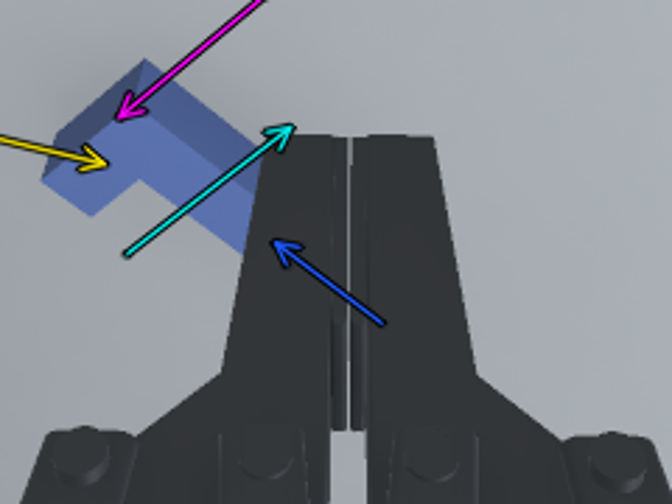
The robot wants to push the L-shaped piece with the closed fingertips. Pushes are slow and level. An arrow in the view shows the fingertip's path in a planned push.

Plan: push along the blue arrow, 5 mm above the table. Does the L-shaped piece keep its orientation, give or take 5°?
Yes.
